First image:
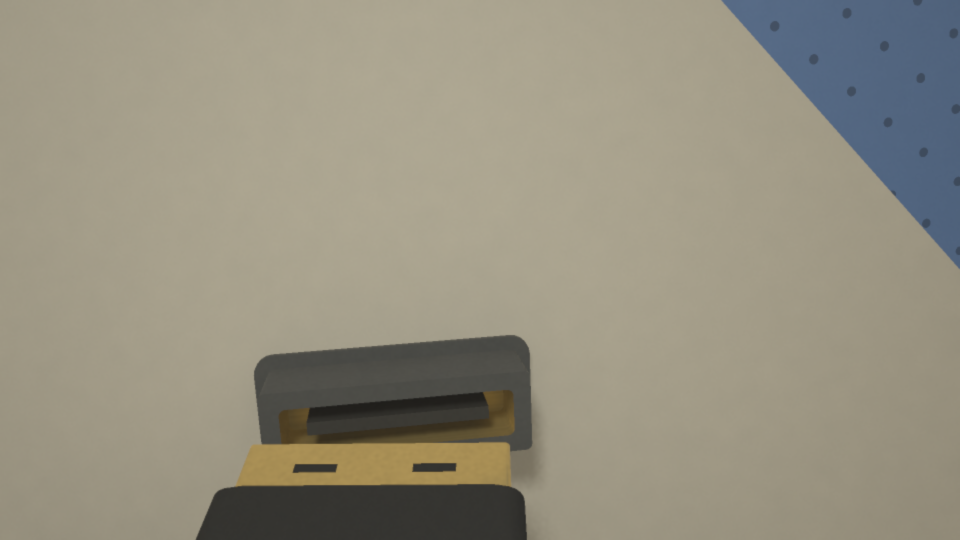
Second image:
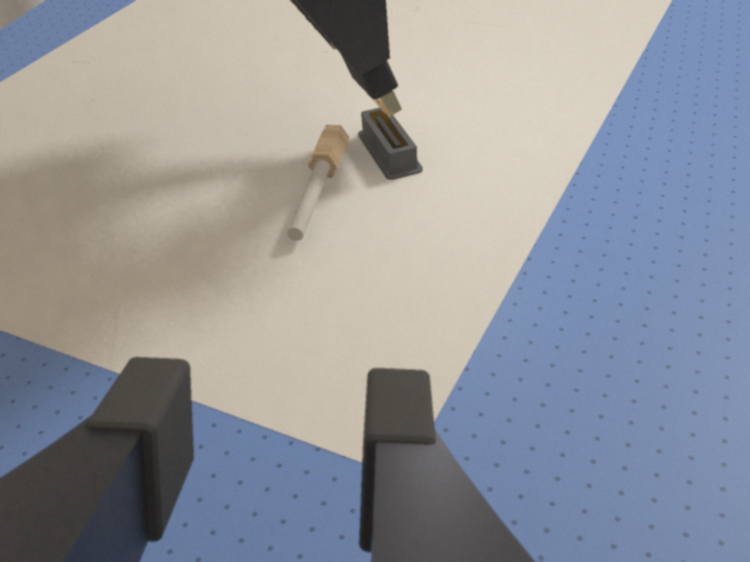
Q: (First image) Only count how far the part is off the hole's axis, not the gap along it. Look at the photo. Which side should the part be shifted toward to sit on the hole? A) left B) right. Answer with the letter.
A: B
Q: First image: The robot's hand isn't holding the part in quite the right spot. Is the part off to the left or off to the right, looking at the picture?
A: It's off to the left.
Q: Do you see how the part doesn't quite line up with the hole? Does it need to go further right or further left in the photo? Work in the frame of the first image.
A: It needs to go further right.
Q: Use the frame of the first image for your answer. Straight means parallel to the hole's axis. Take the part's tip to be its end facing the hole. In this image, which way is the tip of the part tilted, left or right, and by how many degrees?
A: Right, 9 degrees
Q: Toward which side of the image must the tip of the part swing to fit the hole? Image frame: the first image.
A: Left
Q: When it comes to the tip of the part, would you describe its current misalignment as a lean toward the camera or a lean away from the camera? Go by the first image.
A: Toward
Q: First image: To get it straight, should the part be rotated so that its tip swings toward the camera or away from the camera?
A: Away from the camera
